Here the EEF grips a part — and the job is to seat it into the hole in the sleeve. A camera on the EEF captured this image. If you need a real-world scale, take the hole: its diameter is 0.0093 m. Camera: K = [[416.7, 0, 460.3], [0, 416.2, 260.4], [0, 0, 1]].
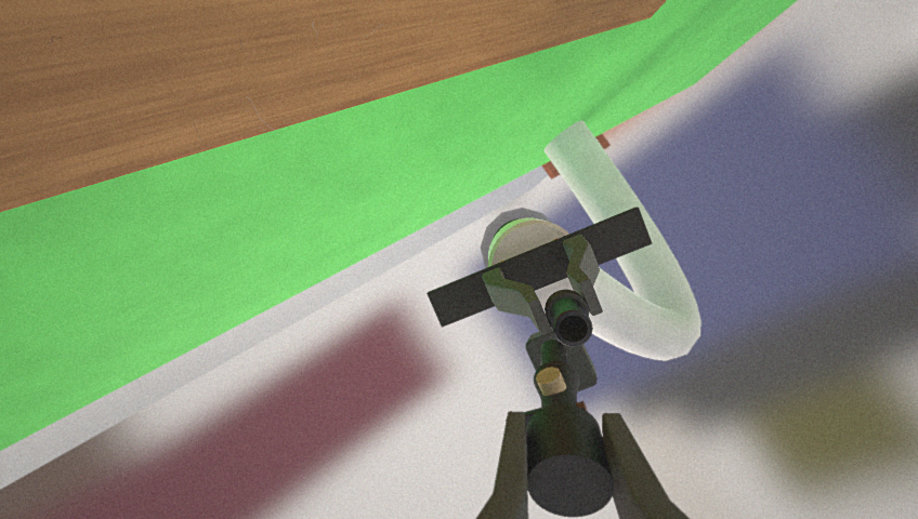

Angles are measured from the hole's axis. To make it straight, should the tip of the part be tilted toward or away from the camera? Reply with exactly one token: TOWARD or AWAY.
AWAY

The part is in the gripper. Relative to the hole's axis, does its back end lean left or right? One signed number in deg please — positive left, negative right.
4

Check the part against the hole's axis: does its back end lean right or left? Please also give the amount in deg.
left, 4°

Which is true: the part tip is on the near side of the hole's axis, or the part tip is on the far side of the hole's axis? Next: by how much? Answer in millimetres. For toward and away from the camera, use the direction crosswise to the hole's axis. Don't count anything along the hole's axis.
far side, 3.6 mm

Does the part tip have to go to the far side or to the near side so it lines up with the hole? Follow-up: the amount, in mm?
near side, 3.6 mm
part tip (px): [552, 349]
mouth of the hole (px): [573, 328]
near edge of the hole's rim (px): [569, 315]
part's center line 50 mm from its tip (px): [568, 480]
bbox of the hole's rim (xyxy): [558, 315, 587, 342]
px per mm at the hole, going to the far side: 2.9
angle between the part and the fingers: 11°
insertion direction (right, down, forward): [0.14, -0.17, 0.98]
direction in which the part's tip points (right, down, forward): [0.13, -0.36, 0.92]
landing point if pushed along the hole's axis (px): [551, 344]
